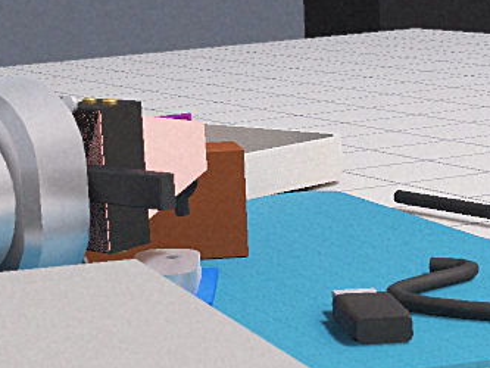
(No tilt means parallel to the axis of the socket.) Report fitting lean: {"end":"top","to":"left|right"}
{"end":"top","to":"left"}

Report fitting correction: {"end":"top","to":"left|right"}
{"end":"top","to":"right"}

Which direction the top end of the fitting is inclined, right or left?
It is inclined to the left.

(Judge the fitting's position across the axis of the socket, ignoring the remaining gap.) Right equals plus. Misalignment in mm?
4 mm

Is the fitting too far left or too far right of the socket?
right

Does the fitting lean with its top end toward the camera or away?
toward

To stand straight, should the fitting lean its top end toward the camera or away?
away

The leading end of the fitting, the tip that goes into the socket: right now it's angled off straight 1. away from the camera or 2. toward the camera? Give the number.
1
